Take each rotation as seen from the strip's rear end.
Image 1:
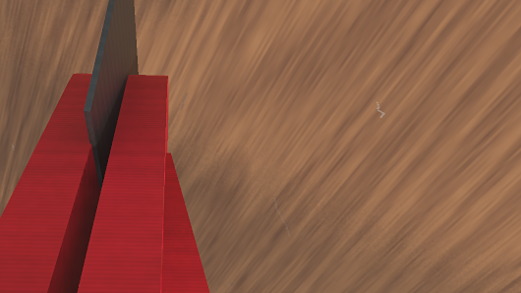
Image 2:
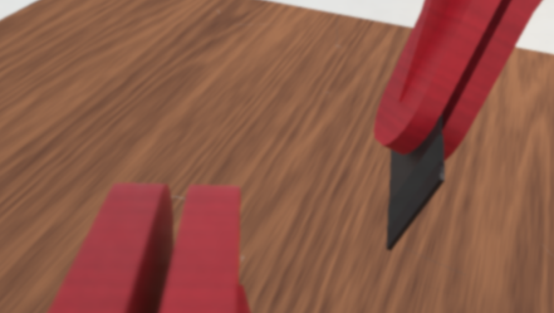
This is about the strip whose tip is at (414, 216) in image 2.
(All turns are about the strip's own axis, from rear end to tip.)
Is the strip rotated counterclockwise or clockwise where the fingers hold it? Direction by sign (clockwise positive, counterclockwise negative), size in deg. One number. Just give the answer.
5
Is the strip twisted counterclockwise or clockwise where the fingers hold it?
clockwise
